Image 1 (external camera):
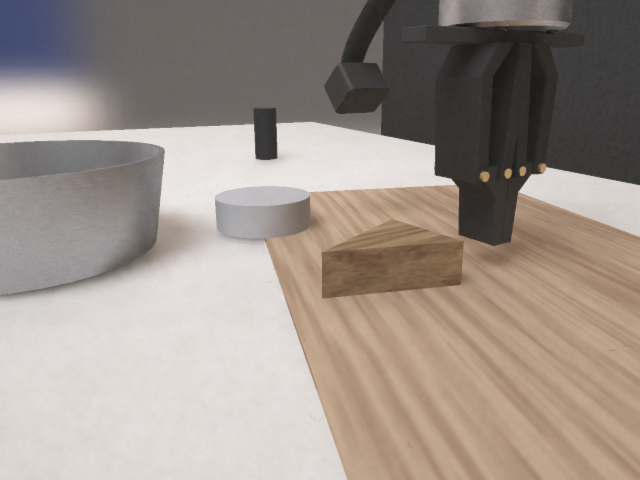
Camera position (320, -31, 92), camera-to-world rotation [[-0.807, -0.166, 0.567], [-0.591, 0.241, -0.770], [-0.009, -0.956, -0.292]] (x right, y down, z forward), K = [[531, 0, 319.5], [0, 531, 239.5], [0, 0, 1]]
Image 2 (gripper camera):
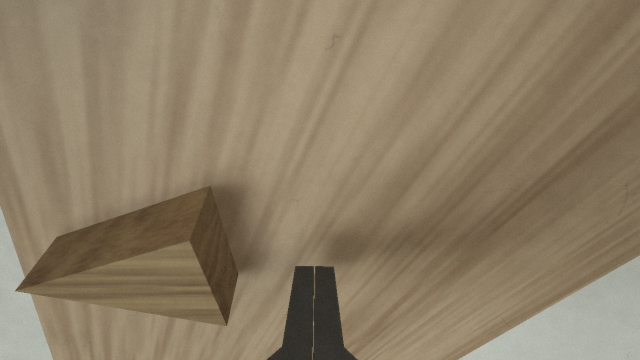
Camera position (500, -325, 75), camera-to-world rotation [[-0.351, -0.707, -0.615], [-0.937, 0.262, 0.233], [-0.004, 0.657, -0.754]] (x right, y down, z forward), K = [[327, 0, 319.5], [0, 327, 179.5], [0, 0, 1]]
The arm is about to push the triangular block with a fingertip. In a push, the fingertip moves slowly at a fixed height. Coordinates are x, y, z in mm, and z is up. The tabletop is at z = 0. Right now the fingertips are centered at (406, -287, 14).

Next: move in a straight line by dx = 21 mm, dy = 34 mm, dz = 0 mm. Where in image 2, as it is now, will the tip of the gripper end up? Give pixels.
(194, 273)

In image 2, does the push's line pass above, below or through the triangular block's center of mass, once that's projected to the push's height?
Through it

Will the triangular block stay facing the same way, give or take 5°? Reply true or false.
true

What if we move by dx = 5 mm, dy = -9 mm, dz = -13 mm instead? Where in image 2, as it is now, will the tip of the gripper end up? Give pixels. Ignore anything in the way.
(331, 241)
